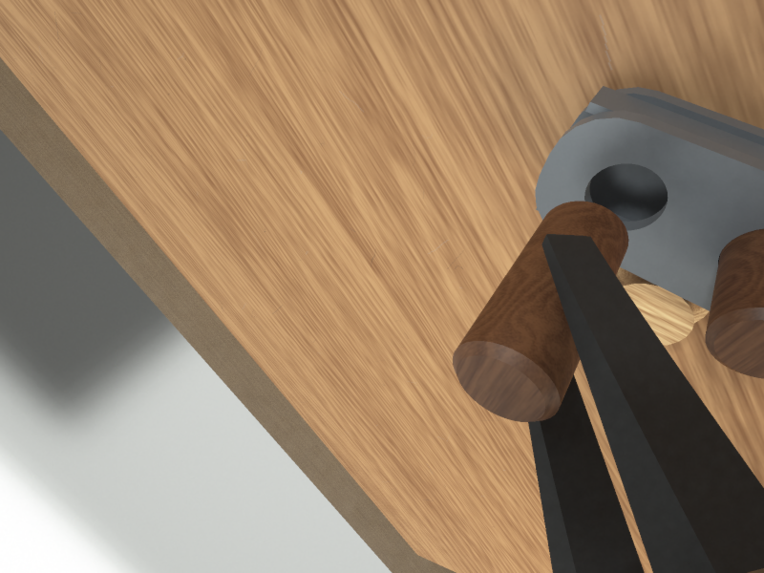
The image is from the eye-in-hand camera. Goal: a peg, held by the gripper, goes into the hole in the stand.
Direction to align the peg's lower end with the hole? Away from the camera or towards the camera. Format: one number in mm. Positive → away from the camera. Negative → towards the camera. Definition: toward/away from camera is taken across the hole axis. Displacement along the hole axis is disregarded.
+2.1

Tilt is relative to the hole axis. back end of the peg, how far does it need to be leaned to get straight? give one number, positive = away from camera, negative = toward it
-2°

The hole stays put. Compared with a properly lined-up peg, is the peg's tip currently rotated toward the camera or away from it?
The tip is rotated 2° toward the camera.

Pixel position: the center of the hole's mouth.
[623, 198]

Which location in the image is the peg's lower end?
[584, 233]

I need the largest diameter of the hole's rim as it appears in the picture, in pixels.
83 px

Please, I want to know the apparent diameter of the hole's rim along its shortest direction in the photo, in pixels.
67 px

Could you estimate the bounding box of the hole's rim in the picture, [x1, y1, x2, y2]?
[584, 163, 667, 230]

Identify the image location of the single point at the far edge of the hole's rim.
[608, 227]

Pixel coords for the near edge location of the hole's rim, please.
[641, 166]

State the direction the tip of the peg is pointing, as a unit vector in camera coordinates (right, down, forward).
[0.56, -0.61, 0.56]

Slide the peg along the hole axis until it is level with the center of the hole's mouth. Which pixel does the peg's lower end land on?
[609, 187]

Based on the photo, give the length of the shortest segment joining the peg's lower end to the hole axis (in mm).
5.6 mm
